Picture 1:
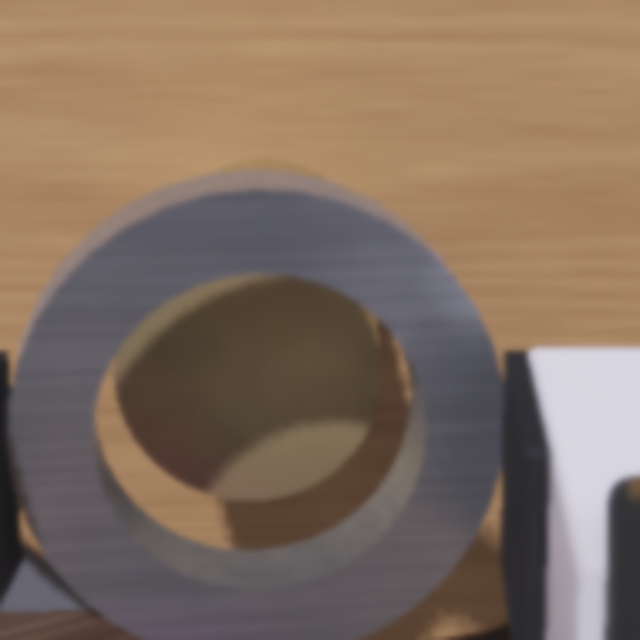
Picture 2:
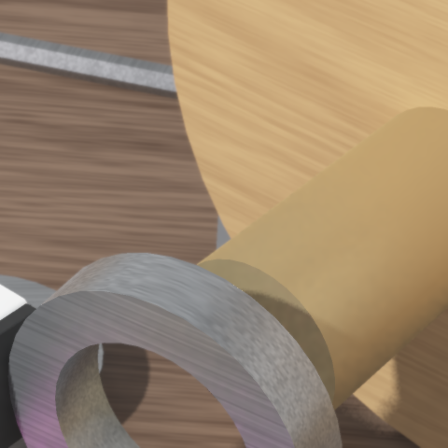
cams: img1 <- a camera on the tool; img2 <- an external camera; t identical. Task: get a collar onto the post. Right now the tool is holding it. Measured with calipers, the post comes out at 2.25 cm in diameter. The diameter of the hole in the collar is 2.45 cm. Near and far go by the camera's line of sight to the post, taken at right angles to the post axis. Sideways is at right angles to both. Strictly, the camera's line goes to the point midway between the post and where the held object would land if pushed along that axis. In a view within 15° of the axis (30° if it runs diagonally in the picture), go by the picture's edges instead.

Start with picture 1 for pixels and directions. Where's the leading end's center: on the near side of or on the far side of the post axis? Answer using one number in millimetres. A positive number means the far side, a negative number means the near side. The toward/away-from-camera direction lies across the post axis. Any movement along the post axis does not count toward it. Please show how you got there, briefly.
Picture 1: leading end at (254, 403), post at (247, 375)
Picture 2: leading end at (192, 399), post at (252, 348)
Let g be the gap along the axis, d the offset away from picture 1's camera, and s the offset to the right in picture 1
s ≈ 0.9 mm
In picture 1 it looks 2.1 mm out along the axis: 0.29 g + 0.96 d - 0.01 s = 2.1
In picture 2 it looks 8.4 mm out along the axis: 0.78 g + 0.58 d - 0.26 s = 8.4
Solving: g = 12.2 mm, d = -1.5 mm
Answer: -1.5
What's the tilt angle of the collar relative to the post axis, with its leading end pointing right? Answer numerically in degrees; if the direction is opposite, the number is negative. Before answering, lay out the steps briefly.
Leading end at (254, 403)
10 mm back along its center line: (263, 445)
If it were straight, that would be at (248, 445)
The difference has a component of 14.7 px right
At about 13.84 px/mm, that's 14.7 / 13.84 = 1.1 mm
Its back end leans asin(1.1 / 10) = 6° that way, so its leading end points left
Answer: -6
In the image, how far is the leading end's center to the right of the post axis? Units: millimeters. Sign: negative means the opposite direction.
+0.9
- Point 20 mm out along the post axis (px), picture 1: (235, 452)
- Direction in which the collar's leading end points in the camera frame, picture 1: [-0.14, -0.32, 0.94]
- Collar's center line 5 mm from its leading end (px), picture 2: (167, 426)
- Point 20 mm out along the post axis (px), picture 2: (137, 442)
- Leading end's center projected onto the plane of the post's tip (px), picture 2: (261, 343)
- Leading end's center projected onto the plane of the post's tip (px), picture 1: (260, 360)
